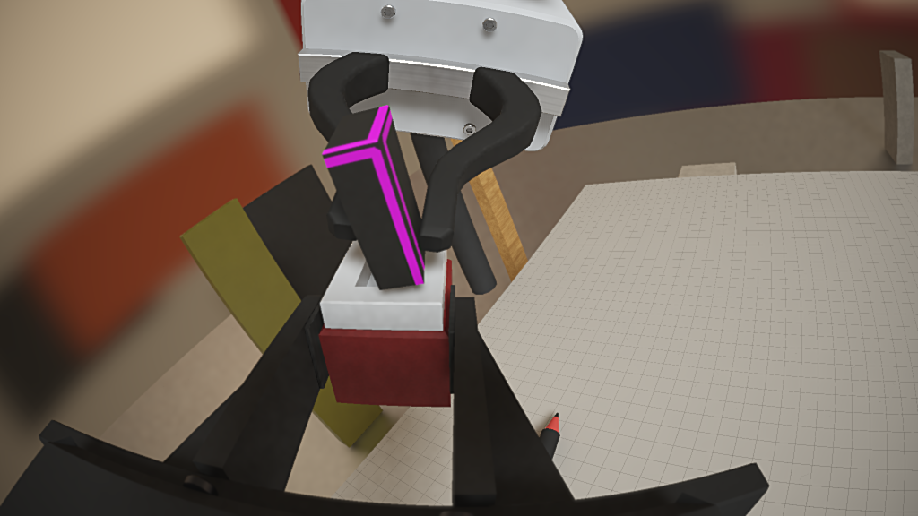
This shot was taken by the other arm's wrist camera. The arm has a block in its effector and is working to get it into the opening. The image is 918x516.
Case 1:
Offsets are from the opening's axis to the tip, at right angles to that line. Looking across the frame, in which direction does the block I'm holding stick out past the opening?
To the right.

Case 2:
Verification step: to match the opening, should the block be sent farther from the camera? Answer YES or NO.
YES

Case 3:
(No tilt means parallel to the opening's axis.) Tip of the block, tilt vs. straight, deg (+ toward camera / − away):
-12.9°

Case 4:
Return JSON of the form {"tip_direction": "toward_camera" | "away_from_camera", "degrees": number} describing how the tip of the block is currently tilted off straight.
{"tip_direction": "away_from_camera", "degrees": 12.9}

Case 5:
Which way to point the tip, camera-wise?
Toward the camera.

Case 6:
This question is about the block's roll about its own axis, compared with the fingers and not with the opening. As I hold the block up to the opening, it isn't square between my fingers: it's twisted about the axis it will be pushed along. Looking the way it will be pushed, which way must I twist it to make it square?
Clockwise

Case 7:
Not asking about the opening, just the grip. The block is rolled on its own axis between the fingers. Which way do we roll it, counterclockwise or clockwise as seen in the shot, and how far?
Clockwise, 5.0°

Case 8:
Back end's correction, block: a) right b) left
a
